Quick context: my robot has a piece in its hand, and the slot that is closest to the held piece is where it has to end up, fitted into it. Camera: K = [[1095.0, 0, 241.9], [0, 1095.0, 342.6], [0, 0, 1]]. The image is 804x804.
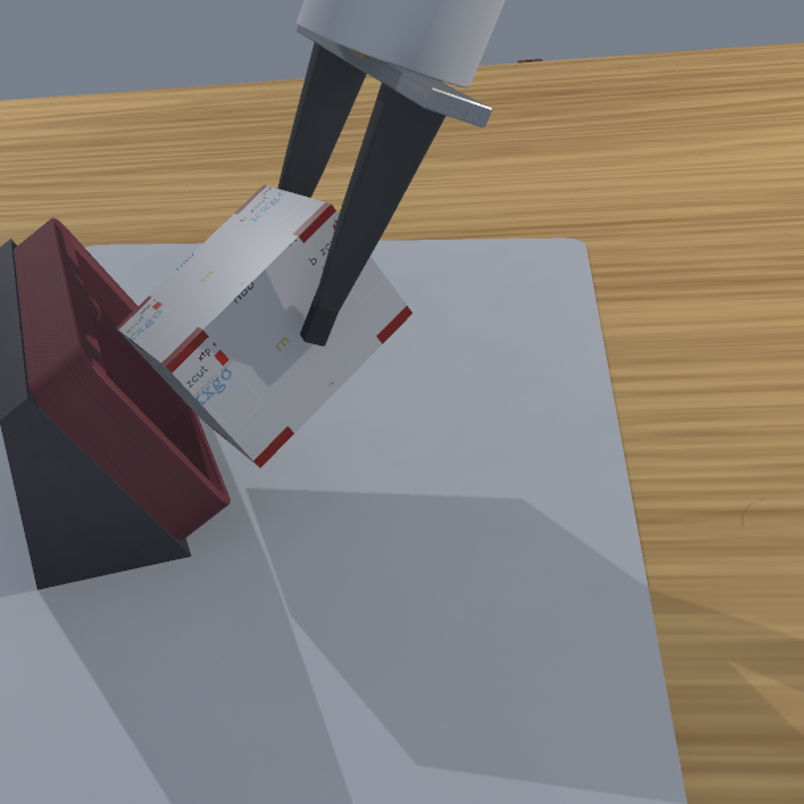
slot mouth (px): (152, 394)
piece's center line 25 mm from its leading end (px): (235, 346)
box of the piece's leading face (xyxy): [115, 327, 260, 468]
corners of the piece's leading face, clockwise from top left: (115, 327), (165, 366), (260, 468), (202, 420)
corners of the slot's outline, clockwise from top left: (91, 307), (188, 409), (217, 487), (109, 376)
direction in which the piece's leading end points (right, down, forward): [-0.70, 0.70, -0.13]
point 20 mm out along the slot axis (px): (196, 359)
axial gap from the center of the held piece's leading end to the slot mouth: 9.0 mm
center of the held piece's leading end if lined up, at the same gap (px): (172, 379)
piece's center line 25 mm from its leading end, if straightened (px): (241, 352)
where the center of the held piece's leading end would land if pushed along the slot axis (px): (166, 411)
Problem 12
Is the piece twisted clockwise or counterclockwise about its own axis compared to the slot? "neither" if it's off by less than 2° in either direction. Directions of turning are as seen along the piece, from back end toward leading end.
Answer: neither
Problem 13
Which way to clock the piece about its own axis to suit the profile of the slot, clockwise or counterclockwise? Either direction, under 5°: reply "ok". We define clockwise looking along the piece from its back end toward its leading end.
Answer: ok
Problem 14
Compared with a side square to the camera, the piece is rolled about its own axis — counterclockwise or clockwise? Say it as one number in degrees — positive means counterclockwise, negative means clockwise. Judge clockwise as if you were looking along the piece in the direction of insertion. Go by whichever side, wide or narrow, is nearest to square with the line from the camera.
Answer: 27
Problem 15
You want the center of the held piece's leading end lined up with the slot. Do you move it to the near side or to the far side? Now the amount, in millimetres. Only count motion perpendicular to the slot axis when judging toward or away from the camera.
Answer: Can't tell exactly from this view: probably between 7.0 mm to the near side and 4.0 mm to the far side. A closer look or another angle would help.
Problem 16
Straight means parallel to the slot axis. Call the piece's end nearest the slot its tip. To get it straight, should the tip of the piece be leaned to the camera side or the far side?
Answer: Lean it 13° to the far side.
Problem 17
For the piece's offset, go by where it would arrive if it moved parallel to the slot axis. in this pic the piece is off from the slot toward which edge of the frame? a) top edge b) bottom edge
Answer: b
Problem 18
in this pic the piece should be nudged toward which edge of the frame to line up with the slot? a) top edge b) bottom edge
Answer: a
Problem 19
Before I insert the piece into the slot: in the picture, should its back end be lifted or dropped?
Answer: Dropped
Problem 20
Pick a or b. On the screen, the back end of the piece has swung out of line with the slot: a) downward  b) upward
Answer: b
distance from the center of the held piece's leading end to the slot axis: 7.7 mm
